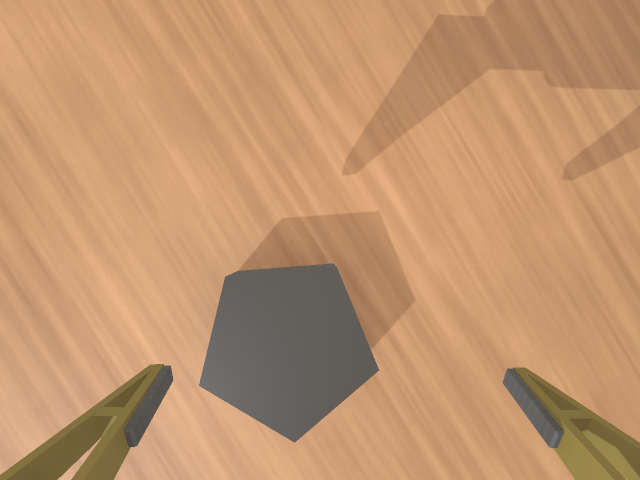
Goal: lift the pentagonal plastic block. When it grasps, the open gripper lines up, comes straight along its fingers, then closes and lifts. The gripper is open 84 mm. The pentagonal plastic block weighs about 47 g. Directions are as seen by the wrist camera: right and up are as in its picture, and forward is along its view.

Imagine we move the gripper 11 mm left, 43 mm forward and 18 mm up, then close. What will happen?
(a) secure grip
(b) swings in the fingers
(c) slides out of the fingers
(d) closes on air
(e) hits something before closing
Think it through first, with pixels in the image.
Open fingertips: (197, 279) and (410, 282)
Their height above the table: 8 mm
Way in: clear.
The fingers overlap it by 12 mm from their tips.
Width at the pads: 46 mm
Once gripped, the pads press on it about 20° from head-on.
Weight: about 47 g
Center of mass: (289, 340)
The pads can hold that.
Answer: a
